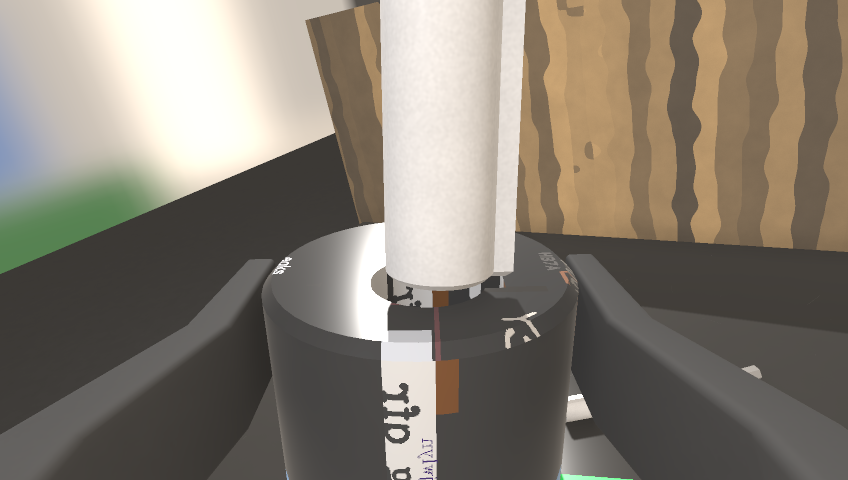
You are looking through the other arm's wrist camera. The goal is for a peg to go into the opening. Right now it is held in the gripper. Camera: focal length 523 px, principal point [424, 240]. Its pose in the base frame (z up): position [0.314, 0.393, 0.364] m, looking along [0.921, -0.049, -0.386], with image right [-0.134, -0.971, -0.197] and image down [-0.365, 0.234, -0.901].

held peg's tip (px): [439, 274]
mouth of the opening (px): [428, 279]
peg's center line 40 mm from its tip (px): [441, 47]
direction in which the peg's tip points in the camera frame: [0.00, 0.97, 0.26]
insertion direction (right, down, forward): [0.02, 0.94, 0.35]
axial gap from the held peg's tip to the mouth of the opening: 3.3 mm
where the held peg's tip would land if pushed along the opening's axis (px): [439, 289]
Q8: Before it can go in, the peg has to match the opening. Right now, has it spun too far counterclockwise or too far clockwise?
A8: counterclockwise
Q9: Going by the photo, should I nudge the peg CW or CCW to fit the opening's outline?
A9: Nudge it 2° CW.
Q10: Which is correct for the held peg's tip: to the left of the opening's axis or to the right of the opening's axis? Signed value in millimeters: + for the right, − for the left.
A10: +2.2
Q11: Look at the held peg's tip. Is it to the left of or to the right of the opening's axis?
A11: right
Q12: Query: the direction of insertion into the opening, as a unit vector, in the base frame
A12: [-0.02, 0.19, -0.98]
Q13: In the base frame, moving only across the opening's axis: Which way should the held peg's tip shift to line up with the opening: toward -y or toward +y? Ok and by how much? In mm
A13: +y, 1.5 mm
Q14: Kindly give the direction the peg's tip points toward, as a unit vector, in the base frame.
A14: [-0.11, 0.21, -0.97]
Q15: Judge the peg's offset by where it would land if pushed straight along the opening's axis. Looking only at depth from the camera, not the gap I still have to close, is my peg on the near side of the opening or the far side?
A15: It's on the near side.
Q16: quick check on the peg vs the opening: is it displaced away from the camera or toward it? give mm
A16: toward the camera, 4.4 mm
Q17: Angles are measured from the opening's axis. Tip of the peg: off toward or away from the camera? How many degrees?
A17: Toward, 6°
